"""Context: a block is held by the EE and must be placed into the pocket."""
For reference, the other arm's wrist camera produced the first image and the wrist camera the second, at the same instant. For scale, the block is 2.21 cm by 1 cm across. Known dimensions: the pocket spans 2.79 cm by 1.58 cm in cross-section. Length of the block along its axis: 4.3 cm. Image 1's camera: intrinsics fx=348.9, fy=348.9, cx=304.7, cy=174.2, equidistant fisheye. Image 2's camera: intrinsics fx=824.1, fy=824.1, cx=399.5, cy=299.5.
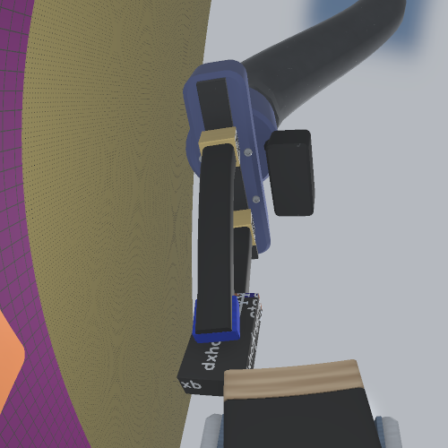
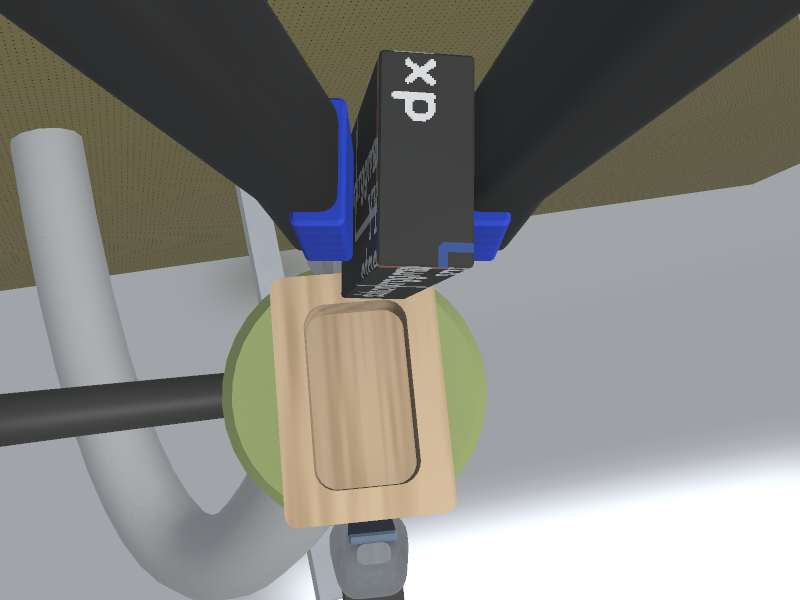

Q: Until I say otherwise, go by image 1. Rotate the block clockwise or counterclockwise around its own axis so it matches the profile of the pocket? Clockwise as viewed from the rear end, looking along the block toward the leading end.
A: counterclockwise

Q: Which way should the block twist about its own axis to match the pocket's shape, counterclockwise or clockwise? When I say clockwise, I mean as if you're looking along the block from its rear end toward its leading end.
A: counterclockwise

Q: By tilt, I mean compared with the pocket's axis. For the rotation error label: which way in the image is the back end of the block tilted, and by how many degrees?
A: Right, 8°

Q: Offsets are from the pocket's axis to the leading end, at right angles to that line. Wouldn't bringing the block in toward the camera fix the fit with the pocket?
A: Yes

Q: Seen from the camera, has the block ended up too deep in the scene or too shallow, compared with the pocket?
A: Too deep

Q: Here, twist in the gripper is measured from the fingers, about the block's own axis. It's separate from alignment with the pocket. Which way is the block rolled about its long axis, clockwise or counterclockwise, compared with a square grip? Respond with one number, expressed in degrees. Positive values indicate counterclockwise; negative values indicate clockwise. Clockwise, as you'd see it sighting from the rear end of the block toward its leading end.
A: -1

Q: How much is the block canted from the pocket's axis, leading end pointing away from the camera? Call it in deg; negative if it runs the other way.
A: -4

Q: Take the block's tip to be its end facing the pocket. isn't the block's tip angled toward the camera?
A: yes
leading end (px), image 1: (212, 388)
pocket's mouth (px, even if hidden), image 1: (291, 387)
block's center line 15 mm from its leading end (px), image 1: (221, 354)
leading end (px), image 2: (374, 226)
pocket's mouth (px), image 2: (361, 392)
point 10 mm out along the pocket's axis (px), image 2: (362, 385)
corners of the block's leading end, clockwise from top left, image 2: (343, 153), (407, 156), (406, 299), (341, 297)
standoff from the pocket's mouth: 3 mm
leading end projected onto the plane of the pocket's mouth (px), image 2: (374, 233)
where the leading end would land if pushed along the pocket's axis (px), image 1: (212, 397)
